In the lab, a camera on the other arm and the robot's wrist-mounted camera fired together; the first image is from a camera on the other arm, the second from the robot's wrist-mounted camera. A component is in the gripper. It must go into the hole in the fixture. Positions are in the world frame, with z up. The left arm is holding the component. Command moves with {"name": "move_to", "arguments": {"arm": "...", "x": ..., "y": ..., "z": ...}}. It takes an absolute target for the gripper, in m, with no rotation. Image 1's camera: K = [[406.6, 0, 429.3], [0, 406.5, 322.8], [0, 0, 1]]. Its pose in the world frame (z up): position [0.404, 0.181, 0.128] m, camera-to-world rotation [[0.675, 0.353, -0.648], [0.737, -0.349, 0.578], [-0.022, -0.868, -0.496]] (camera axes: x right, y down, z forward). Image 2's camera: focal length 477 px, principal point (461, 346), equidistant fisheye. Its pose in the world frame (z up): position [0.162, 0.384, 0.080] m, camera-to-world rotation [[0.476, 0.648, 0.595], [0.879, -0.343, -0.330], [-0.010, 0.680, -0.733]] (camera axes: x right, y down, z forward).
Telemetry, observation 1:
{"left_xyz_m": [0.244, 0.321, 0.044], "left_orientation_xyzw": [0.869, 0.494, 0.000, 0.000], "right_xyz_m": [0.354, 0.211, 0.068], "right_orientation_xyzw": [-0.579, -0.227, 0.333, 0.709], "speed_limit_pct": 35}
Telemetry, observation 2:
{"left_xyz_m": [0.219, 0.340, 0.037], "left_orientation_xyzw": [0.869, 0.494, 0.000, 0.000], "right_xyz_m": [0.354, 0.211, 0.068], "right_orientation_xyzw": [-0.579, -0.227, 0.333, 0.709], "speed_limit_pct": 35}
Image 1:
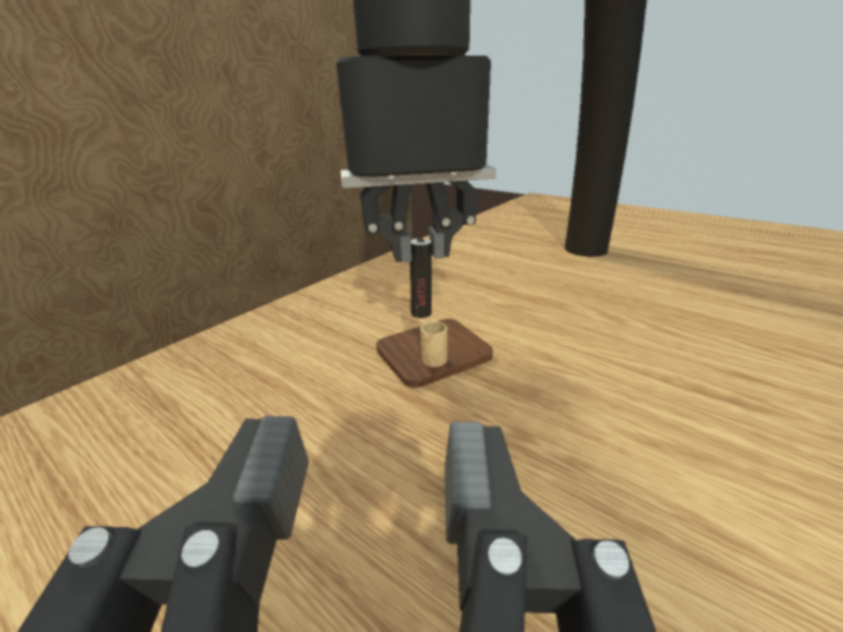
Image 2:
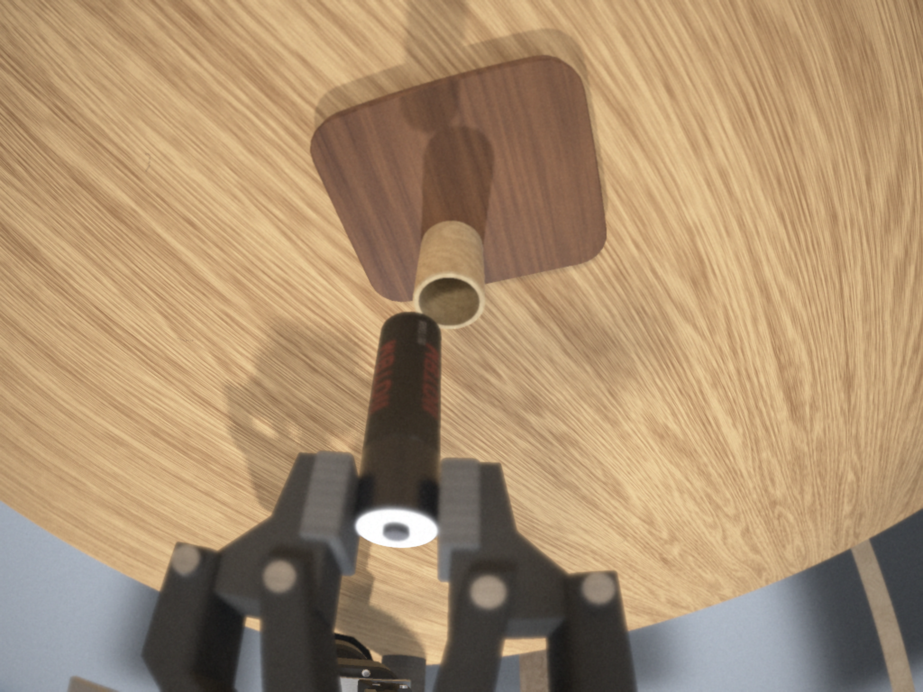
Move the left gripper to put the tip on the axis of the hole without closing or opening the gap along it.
{"name": "move_to", "arguments": {"arm": "left", "x": 0.223, "y": 0.348, "z": 0.037}}

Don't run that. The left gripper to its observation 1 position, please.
{"name": "move_to", "arguments": {"arm": "left", "x": 0.244, "y": 0.321, "z": 0.044}}

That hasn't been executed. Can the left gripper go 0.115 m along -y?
{"name": "move_to", "arguments": {"arm": "left", "x": 0.219, "y": 0.225, "z": 0.037}}

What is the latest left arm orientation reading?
[0.869, 0.494, 0.000, 0.000]
